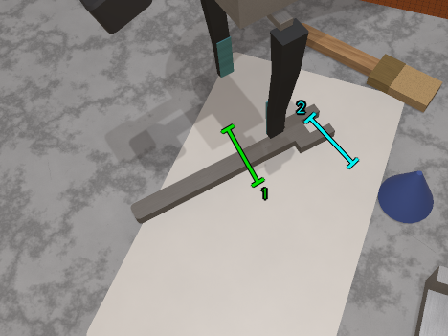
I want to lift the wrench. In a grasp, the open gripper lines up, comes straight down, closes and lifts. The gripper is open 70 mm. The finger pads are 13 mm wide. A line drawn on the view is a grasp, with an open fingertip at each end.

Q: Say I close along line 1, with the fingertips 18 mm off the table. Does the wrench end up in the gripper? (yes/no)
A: no
